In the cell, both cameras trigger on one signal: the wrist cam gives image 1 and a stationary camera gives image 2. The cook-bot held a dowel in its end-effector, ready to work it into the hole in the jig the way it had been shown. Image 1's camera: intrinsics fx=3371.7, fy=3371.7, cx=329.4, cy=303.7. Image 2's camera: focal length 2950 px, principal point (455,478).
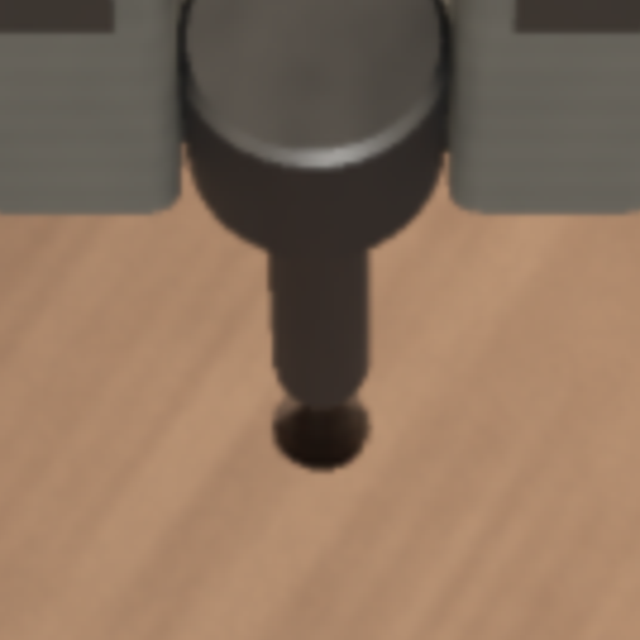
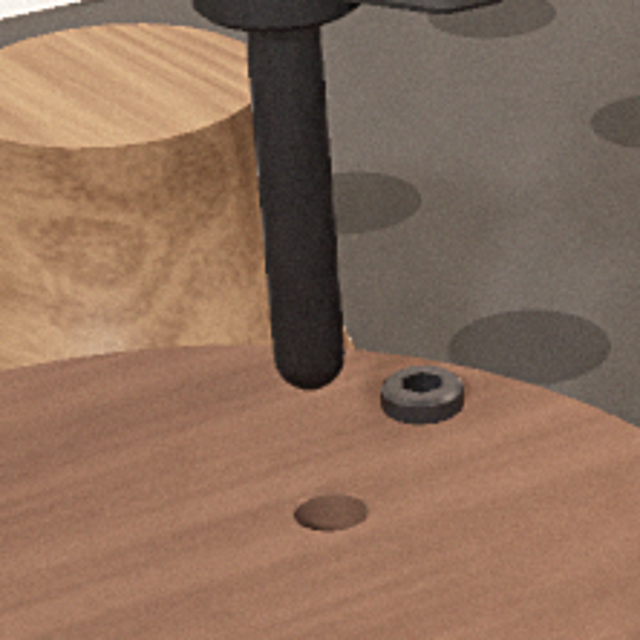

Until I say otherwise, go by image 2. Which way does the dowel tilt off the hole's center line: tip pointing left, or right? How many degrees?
0.5° right

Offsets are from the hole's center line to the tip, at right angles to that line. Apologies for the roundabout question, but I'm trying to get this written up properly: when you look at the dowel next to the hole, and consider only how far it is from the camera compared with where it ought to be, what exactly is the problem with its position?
It's too close to the camera

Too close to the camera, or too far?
Too close.

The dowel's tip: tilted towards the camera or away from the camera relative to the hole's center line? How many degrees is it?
0.3° towards
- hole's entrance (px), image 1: (321,424)
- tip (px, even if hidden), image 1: (321,377)
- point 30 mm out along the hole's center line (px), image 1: (321,208)
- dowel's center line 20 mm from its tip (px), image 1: (318,226)
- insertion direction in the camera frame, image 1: [0.00, 0.38, 0.92]
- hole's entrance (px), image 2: (331,510)
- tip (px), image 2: (311,385)
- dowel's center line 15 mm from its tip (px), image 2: (296,194)
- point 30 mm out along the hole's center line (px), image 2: (305,137)
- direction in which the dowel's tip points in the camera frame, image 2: [0.05, 0.86, 0.50]
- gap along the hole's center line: 11.3 mm
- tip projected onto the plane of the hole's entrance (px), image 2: (321,520)
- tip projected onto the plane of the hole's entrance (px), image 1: (321,450)
